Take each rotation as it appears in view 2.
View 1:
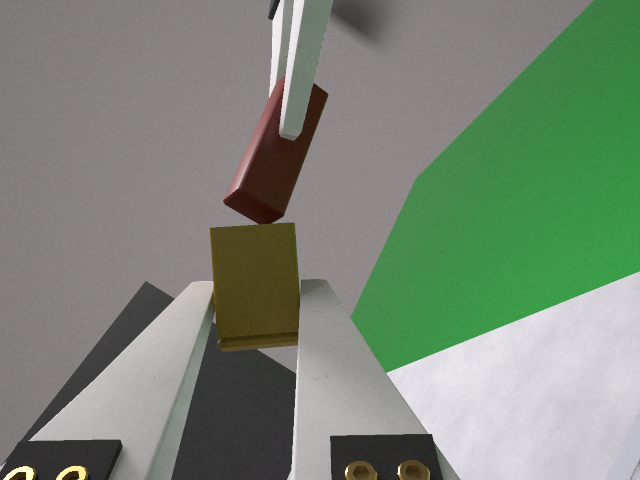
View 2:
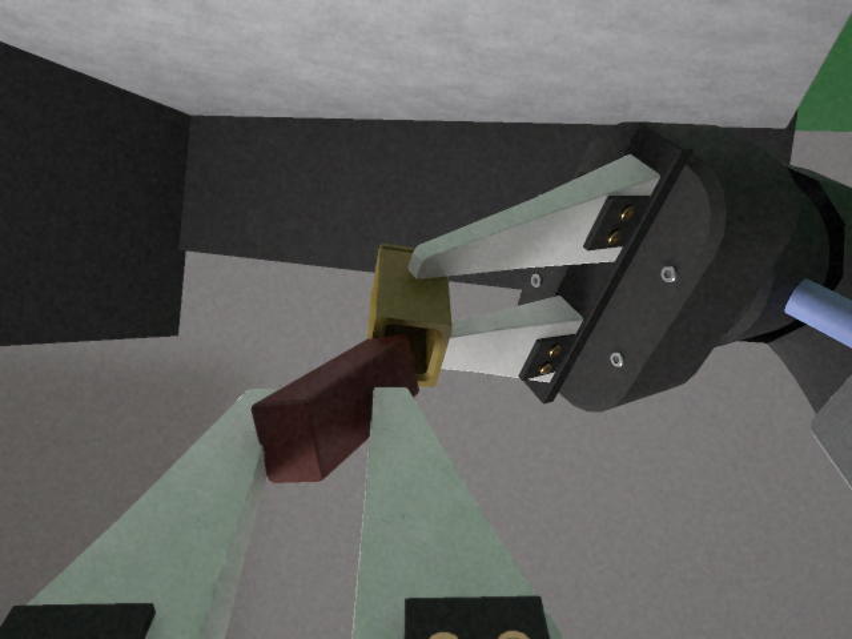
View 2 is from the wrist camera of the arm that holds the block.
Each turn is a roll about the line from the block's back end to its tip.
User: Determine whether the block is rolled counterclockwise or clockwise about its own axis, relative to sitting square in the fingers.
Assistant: Counterclockwise
